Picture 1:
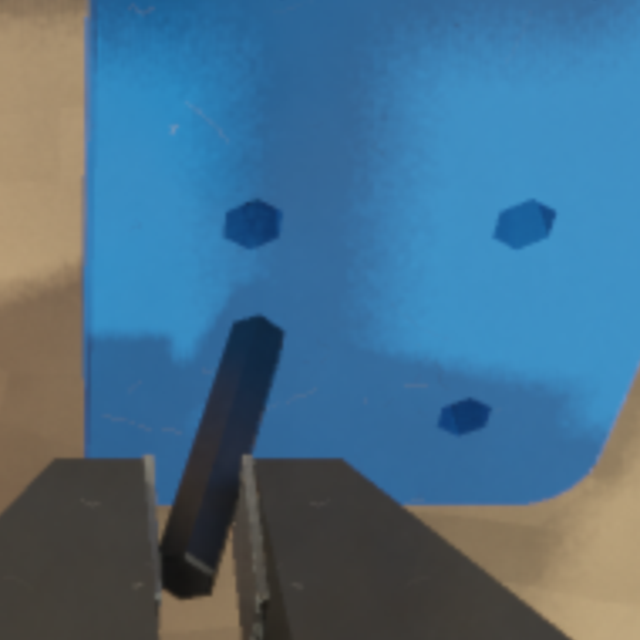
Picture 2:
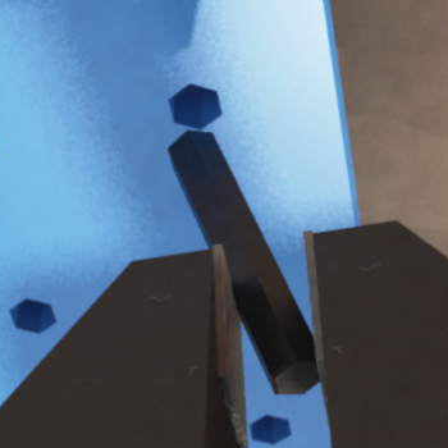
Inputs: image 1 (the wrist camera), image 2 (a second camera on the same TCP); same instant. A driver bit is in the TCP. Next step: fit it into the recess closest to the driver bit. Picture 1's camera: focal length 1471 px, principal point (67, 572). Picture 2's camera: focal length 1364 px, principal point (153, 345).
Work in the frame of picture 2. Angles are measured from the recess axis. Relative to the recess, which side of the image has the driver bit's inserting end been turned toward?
Left
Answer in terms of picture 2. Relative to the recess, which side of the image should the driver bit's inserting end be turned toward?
Right
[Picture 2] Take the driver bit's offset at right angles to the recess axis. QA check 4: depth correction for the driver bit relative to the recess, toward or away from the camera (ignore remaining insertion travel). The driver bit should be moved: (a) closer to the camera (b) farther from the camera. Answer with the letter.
b
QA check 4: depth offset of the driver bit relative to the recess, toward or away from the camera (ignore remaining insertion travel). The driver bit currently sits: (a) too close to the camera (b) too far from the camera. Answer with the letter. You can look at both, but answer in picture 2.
a
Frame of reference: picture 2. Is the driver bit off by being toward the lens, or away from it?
Toward the lens, 3.3 mm.
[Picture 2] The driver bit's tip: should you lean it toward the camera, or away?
away
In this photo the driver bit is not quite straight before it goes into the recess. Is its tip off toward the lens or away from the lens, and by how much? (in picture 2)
Toward the lens, 3°
